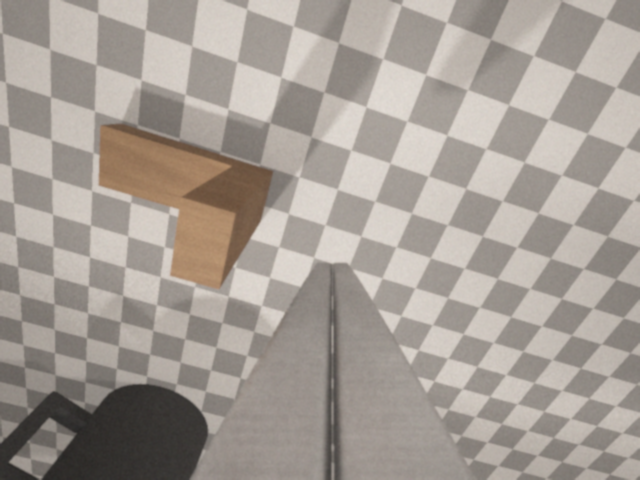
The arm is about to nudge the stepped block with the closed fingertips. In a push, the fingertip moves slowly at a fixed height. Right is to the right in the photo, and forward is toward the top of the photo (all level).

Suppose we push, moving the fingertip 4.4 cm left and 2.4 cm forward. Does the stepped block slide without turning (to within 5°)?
No.

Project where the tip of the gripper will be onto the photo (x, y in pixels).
(193, 200)

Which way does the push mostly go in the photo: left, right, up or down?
left

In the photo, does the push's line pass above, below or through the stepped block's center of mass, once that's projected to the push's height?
Above it

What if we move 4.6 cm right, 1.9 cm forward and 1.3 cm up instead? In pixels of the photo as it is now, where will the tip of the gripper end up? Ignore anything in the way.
(499, 233)

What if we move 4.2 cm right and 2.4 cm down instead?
(435, 243)

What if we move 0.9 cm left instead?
(306, 269)
